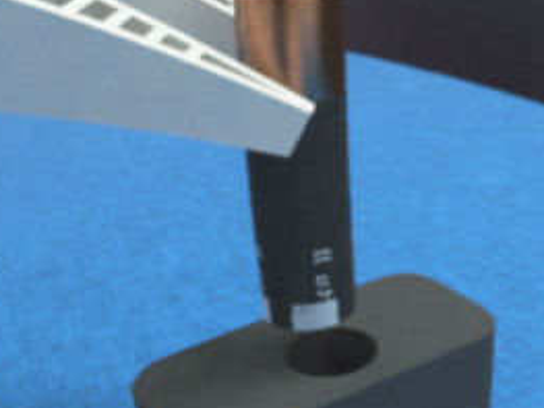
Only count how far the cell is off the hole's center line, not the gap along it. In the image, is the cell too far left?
Yes
